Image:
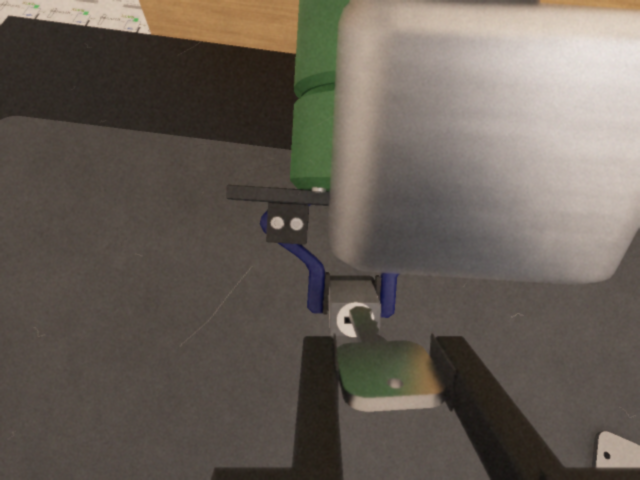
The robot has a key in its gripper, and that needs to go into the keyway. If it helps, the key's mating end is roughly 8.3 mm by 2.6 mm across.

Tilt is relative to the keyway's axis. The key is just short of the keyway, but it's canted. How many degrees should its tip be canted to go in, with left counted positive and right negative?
-5°
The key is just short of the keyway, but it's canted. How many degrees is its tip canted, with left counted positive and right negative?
+5°
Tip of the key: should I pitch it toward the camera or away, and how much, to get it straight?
Away, 3°
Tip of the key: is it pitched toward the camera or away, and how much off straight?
Toward, 3°
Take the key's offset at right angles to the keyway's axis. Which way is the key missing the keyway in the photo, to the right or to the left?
It's missing it to the right.
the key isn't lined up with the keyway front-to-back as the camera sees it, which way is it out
forward, toward the camera
